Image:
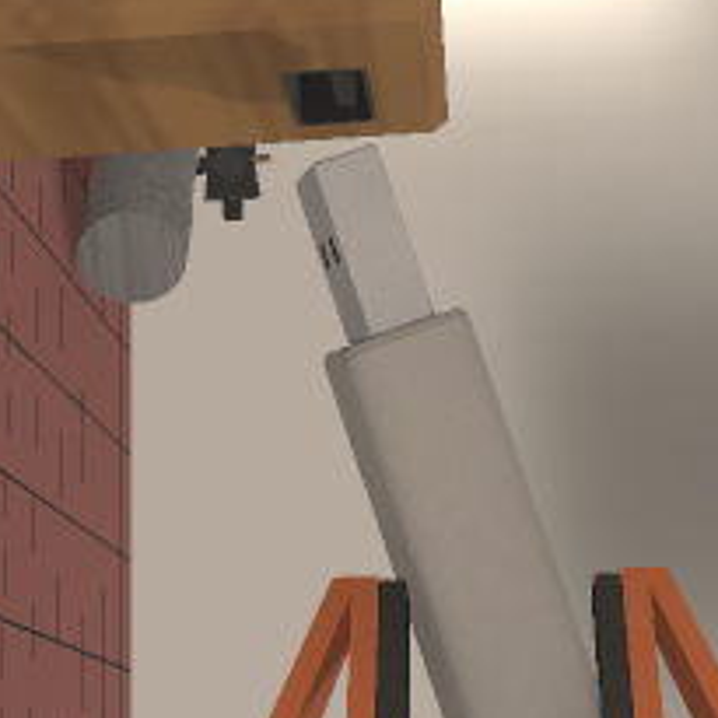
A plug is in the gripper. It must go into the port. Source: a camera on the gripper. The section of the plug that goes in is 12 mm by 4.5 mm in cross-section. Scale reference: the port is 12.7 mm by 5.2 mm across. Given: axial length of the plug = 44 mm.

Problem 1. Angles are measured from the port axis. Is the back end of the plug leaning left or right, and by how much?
Right, 16°

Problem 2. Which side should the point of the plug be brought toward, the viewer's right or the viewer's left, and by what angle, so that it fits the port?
The viewer's right, 16°

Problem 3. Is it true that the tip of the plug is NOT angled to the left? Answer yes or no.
no

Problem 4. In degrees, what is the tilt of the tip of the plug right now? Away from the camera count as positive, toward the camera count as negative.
-10°

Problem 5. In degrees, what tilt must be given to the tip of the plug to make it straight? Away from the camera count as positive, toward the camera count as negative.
+10°

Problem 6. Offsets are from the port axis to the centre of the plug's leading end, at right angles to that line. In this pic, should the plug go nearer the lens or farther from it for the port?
Farther
